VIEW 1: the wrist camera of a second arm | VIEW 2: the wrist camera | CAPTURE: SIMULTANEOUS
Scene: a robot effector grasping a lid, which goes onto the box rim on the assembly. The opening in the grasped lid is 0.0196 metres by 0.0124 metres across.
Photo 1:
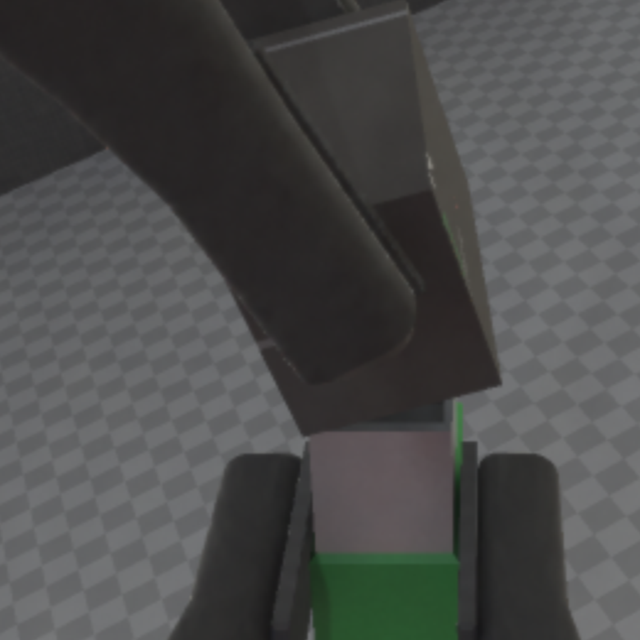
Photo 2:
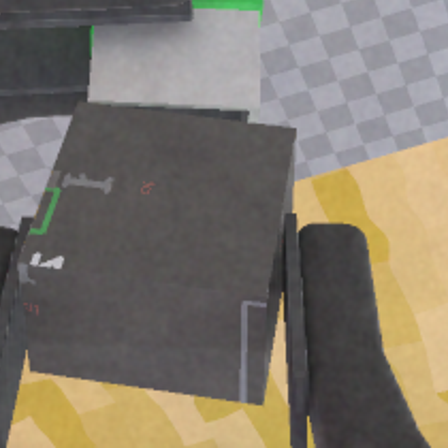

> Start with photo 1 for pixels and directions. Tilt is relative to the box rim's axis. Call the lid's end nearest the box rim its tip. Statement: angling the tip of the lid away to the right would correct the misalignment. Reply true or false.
false

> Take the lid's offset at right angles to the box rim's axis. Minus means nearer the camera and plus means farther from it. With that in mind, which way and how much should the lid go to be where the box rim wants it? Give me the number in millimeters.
-1.8 mm

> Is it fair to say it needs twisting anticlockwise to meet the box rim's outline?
No

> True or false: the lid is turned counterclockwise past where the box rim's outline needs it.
True

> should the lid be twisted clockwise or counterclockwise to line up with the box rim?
clockwise

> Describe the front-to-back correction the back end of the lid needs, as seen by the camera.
Leaning away from the camera

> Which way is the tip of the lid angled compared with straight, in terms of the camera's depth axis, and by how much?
Away from the camera, 10°

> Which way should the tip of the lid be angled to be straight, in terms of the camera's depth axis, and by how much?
Toward the camera, 10°
